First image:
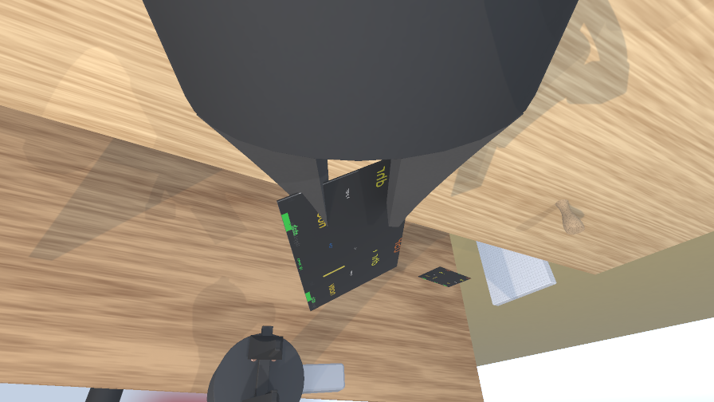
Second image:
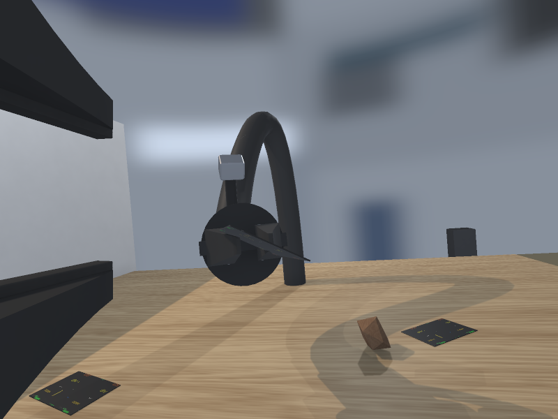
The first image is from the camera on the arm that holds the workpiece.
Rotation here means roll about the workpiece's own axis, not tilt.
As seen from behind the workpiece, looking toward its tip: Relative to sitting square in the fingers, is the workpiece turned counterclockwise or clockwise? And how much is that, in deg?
29° counterclockwise
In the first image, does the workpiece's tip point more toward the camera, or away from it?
Away
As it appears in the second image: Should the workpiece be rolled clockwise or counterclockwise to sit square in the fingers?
Counterclockwise
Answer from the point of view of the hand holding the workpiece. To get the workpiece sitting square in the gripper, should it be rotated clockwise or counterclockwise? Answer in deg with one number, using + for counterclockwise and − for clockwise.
-29
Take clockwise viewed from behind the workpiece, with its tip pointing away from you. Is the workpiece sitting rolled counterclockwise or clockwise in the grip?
Counterclockwise
